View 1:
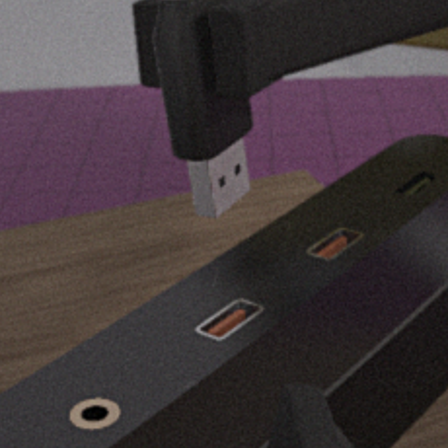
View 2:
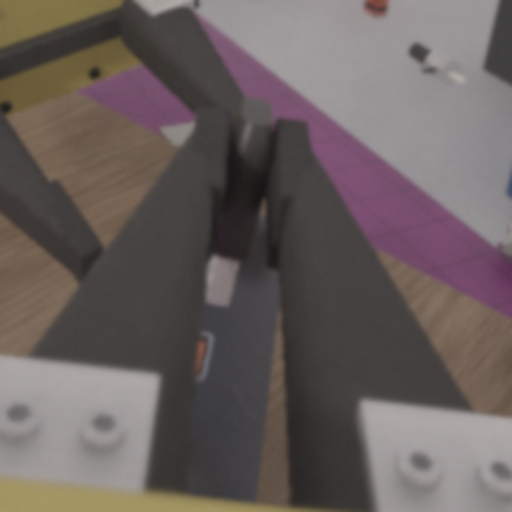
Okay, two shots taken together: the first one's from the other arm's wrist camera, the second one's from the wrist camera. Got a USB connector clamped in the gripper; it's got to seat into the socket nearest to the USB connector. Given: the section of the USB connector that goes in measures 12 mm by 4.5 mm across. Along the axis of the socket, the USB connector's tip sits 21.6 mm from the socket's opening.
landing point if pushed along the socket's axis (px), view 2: (207, 370)
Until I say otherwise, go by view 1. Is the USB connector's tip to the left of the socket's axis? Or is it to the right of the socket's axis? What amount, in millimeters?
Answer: left, 0.2 mm
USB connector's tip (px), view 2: (218, 286)
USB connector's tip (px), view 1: (223, 202)
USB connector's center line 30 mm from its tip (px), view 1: (199, 45)
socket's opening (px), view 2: (194, 354)
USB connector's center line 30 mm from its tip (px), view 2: (247, 156)
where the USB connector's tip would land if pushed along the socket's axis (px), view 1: (228, 304)
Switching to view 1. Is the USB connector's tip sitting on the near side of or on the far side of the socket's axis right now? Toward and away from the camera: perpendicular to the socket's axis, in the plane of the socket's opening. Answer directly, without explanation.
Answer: far side
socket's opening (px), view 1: (230, 319)
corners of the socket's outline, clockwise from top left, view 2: (188, 332), (210, 336), (201, 378), (177, 373)
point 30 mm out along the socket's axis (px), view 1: (223, 171)
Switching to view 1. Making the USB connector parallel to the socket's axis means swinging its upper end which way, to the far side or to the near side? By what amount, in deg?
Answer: 0 degrees
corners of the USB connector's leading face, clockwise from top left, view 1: (195, 215), (230, 187), (250, 190), (216, 219)
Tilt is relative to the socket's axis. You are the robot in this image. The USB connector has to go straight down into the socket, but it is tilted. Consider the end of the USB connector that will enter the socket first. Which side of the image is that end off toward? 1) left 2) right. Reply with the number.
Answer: 2
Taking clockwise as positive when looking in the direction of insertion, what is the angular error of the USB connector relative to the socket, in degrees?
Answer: -6°
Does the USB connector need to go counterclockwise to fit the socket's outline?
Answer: No
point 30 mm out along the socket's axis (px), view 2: (209, 238)
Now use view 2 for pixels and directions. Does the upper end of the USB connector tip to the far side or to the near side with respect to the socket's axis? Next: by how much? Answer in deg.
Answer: far side, 3 degrees
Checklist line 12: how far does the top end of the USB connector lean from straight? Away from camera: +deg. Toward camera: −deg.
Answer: 3°
